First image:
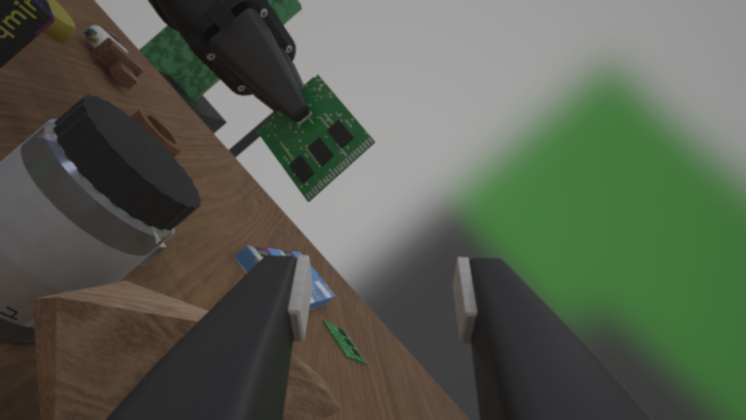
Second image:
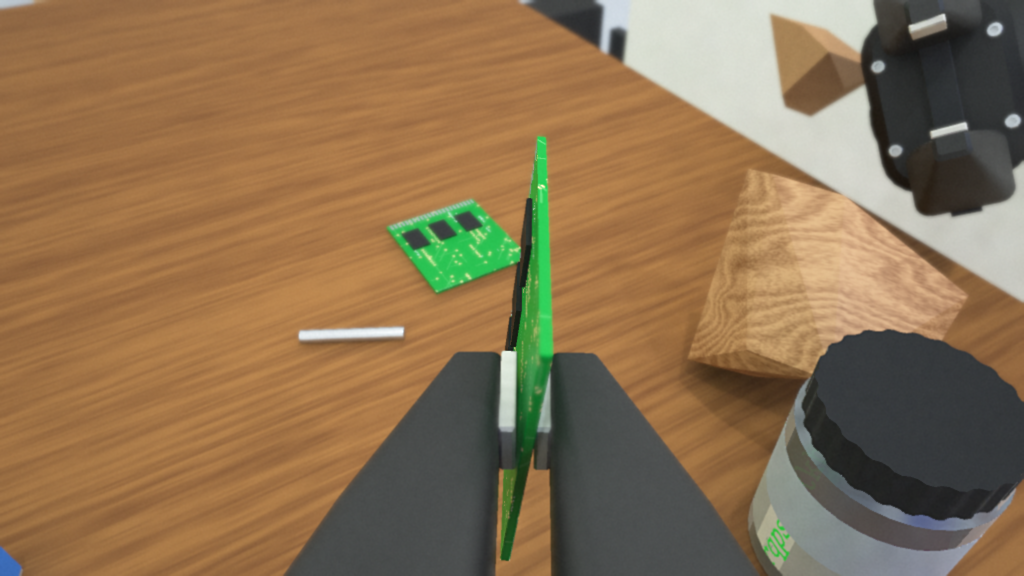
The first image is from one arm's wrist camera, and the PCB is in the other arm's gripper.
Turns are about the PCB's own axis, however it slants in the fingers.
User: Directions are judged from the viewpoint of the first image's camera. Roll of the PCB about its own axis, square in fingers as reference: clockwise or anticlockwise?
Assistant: anticlockwise
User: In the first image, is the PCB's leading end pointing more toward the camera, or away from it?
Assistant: toward
